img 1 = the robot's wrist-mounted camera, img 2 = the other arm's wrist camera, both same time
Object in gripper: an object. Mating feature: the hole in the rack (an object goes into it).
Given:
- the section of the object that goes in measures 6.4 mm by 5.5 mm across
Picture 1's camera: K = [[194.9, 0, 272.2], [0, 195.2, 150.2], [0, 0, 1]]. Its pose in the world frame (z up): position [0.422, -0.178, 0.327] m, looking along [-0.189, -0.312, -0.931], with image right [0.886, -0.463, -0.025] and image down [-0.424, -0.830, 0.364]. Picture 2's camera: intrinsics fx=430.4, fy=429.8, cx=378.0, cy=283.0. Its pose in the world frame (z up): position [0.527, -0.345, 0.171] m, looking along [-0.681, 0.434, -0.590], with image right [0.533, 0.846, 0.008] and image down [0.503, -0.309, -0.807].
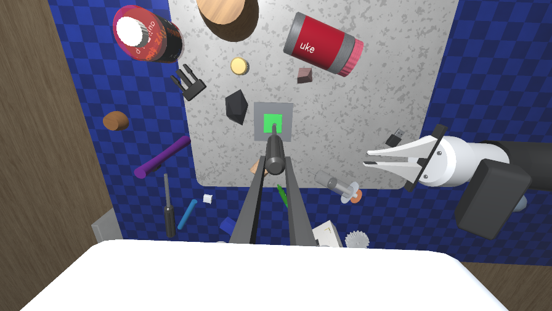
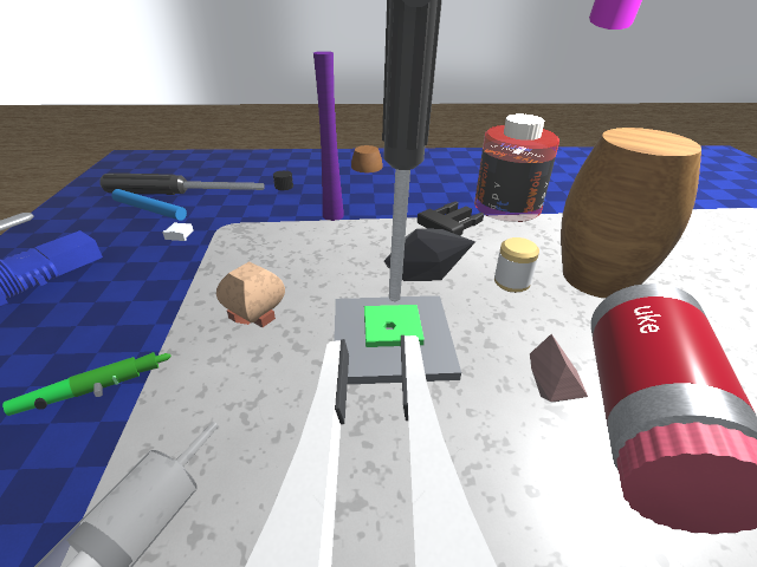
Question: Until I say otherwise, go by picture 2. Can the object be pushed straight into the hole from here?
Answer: No. Twist the object 23° anticlockwise, as seen from its tail end. Shift the object 0.22 cm to the left and 0.11 cm toward the viewer. Then push it straight in.
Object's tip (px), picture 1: x=274, y=126
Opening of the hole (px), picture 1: x=274, y=125
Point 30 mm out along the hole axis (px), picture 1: x=274, y=130
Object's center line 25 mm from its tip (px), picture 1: x=274, y=130
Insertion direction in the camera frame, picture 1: [0.02, -0.36, 0.93]
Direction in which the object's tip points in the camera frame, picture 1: [0.00, -0.35, 0.94]
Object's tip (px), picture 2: x=394, y=298
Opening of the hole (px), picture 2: x=389, y=325
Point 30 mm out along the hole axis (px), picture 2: x=390, y=281
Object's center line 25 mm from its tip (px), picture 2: x=397, y=259
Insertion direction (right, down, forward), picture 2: [-0.01, 0.81, 0.59]
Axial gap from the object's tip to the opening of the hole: 1.81 cm
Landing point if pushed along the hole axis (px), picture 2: x=393, y=324
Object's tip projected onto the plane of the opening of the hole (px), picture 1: x=274, y=123
